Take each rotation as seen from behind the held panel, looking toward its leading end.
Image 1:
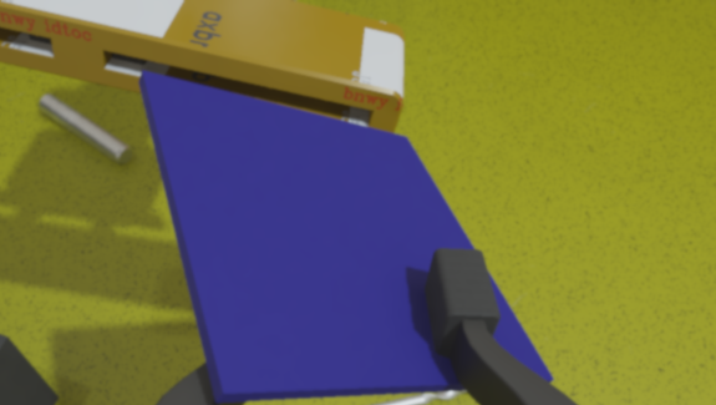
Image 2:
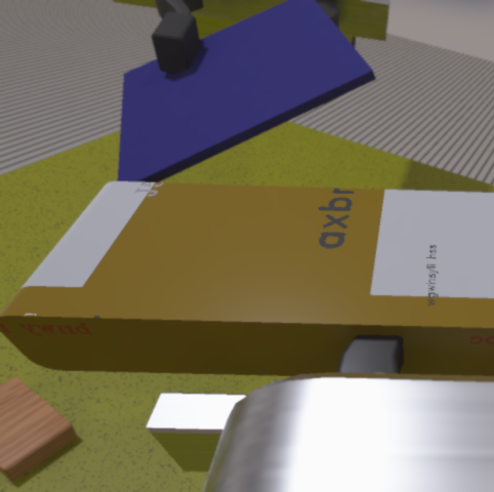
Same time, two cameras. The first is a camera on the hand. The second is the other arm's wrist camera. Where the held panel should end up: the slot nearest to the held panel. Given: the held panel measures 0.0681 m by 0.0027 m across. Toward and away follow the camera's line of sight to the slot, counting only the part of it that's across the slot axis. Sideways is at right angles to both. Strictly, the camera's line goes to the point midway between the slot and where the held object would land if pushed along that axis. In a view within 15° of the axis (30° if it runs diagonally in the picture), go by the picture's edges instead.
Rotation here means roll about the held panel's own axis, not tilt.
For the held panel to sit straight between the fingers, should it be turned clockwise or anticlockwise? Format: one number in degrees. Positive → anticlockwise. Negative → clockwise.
26
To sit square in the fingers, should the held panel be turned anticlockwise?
Yes
